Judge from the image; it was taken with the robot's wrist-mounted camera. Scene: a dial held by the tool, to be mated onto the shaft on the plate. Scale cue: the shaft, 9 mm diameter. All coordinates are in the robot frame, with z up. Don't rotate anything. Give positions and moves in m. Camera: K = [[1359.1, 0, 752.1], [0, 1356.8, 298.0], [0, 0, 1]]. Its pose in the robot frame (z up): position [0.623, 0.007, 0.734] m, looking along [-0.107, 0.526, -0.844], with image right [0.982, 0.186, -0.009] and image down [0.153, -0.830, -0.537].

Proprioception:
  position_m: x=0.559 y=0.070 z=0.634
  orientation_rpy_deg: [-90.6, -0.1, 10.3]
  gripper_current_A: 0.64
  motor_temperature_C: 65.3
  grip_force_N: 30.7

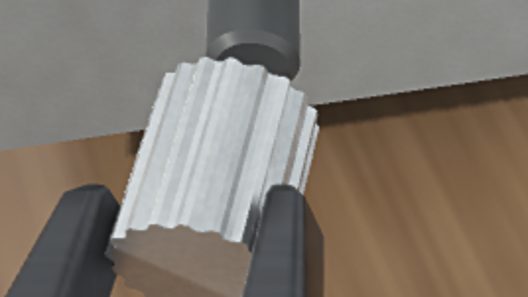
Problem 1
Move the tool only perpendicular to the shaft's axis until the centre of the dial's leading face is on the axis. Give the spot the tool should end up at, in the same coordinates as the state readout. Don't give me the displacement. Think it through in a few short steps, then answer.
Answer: Now at x=0.559 y=0.070 z=0.634
Move by x=0.001 y=0.000 z=0.000
x: 0.559 + 0.001 = 0.560
y: 0.070 + 0.000 = 0.070
z: 0.634 + 0.000 = 0.634
So: x=0.560 y=0.070 z=0.634

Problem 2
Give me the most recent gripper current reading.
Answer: 0.64 A
